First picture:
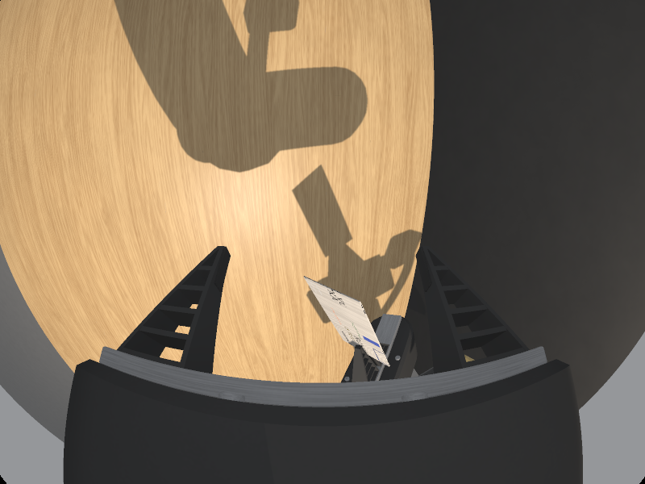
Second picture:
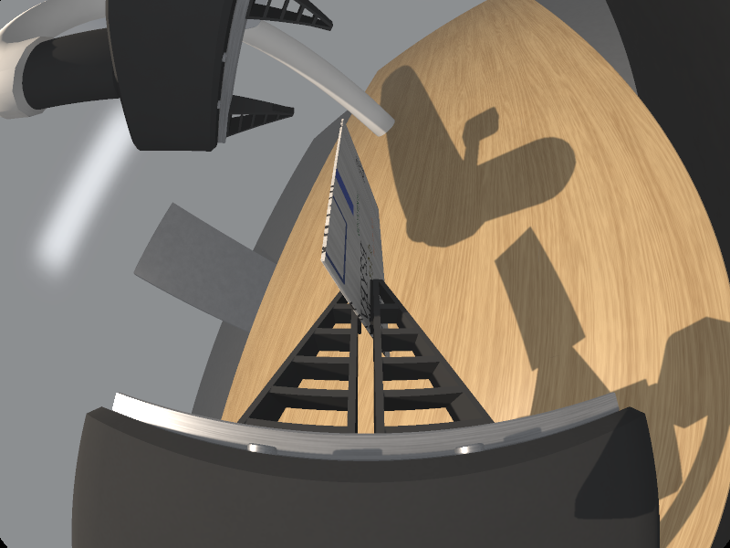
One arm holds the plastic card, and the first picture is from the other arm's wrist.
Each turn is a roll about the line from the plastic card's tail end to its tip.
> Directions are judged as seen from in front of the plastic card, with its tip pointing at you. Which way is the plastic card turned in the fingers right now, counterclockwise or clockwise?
Clockwise
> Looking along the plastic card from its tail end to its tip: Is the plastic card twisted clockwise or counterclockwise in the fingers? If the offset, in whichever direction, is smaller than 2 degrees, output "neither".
Counterclockwise
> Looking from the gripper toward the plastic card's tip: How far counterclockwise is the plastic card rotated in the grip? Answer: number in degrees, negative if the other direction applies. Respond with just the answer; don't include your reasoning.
18
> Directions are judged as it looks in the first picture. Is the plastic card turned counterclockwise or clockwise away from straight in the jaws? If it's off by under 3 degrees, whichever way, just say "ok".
Clockwise
